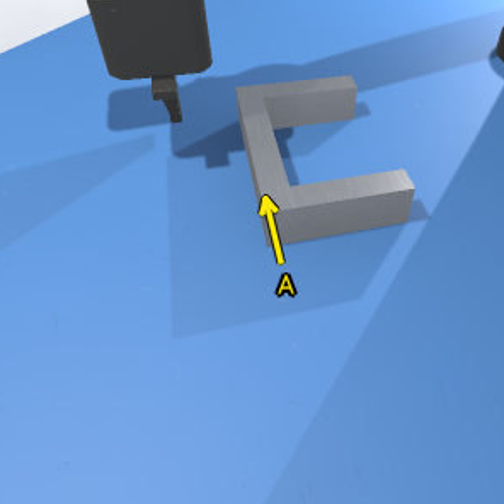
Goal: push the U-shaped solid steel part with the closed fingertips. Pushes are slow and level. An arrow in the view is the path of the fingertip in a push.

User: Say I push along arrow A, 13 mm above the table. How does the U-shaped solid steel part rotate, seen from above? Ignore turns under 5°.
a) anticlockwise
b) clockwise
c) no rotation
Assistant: b

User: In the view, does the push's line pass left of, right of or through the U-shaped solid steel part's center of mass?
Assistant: Left of it

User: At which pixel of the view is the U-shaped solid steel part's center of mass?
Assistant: [296, 151]

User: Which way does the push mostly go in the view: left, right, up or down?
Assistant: up

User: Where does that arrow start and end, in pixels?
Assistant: From [280, 261] to [265, 198]
